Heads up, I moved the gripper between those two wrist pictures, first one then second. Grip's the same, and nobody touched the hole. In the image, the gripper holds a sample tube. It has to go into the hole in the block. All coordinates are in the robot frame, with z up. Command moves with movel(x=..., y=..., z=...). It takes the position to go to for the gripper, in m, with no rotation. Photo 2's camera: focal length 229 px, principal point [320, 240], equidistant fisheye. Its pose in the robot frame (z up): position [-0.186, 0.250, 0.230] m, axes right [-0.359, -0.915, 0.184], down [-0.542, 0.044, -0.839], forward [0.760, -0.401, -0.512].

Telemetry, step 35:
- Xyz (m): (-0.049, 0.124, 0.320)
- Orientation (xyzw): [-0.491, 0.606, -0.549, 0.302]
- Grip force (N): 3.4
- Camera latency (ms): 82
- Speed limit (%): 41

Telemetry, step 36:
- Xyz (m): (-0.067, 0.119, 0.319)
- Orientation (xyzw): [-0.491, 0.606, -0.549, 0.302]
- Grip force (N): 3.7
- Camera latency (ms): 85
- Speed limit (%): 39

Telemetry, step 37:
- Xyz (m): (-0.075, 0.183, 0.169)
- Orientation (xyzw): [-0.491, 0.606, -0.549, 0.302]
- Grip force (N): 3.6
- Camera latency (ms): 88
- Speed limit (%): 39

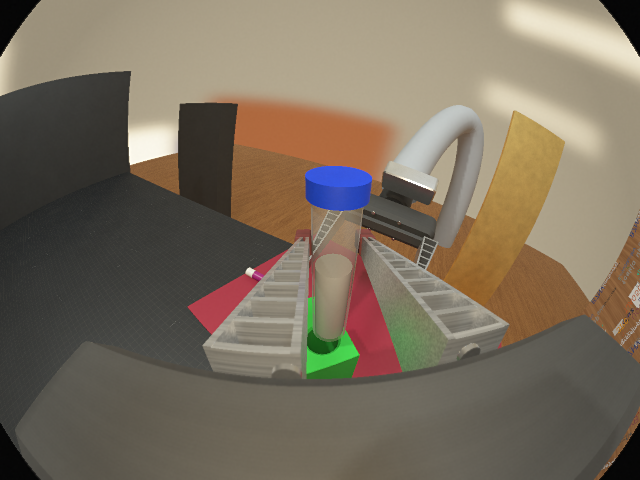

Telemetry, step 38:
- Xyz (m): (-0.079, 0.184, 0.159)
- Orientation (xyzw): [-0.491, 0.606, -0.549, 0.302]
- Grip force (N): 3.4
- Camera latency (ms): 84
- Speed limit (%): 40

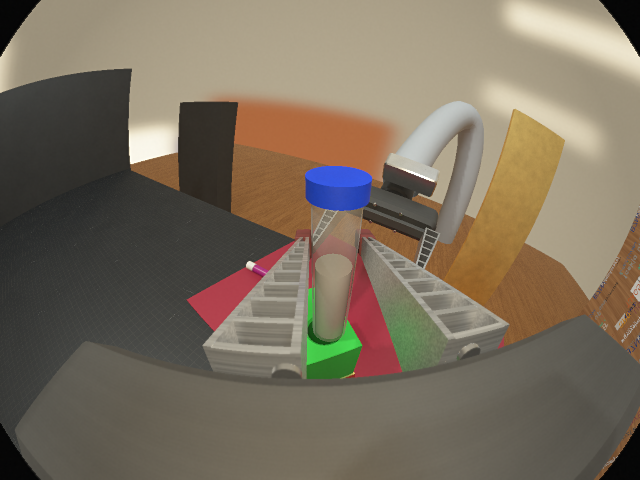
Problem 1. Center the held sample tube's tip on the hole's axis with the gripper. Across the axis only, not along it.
movel(x=-0.078, y=0.188, z=0.158)
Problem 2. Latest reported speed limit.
40%
